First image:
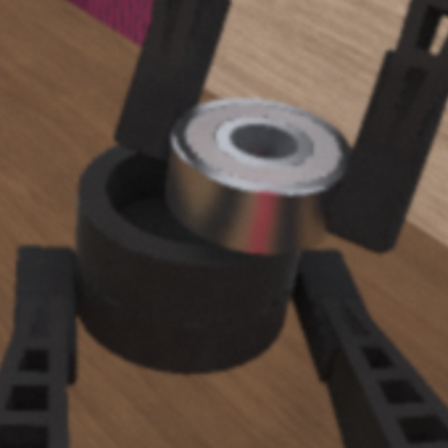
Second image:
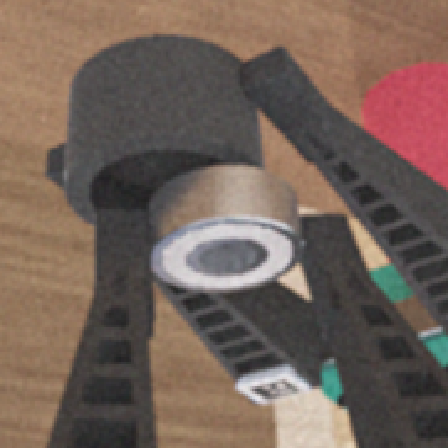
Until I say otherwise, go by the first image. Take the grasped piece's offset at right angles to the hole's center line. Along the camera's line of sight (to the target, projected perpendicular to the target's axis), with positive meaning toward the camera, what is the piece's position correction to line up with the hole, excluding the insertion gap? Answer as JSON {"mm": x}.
{"mm": -4.5}
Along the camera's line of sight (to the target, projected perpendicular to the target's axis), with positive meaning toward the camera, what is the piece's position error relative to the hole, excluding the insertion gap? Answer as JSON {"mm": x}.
{"mm": 4.5}
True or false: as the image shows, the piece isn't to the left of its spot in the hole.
True
